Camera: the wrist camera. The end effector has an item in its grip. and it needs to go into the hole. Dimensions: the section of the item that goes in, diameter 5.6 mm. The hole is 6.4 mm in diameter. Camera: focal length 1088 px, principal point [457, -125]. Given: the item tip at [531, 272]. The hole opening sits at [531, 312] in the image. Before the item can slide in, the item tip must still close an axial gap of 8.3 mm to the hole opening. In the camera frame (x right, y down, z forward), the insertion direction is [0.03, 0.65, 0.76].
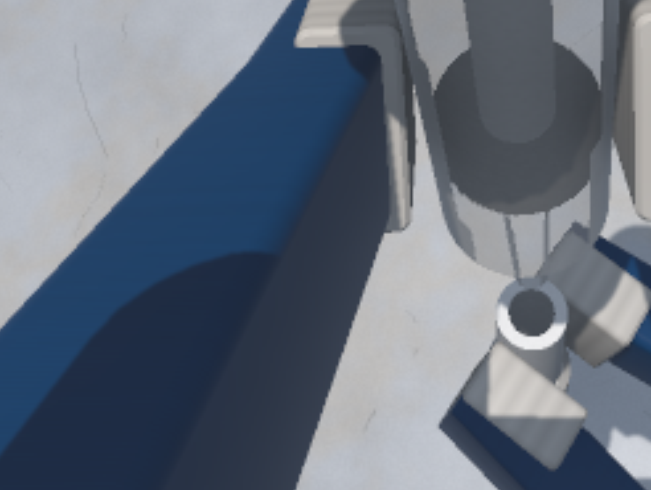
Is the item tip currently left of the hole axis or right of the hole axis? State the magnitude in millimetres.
0.4 mm left
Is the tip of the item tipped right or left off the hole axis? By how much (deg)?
3° right
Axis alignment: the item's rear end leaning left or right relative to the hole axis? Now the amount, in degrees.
3° left
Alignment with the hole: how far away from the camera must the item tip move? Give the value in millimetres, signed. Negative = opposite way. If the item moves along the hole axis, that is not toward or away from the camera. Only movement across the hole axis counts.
-2.4
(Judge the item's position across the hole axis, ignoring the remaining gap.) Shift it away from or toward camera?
Toward
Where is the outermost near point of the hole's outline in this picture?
[530, 336]
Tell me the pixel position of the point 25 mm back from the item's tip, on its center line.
[524, 191]
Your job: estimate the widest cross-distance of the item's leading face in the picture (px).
34
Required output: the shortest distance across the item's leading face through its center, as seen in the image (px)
33
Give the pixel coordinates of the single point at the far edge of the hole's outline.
[533, 289]
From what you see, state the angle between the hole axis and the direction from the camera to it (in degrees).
19
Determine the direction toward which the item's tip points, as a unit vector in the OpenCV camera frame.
[0.08, 0.65, 0.76]
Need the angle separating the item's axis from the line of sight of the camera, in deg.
20
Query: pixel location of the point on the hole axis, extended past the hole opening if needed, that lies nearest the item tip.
[533, 291]
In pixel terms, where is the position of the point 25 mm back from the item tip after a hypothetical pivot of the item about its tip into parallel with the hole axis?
[535, 191]
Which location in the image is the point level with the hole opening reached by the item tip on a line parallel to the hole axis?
[530, 294]
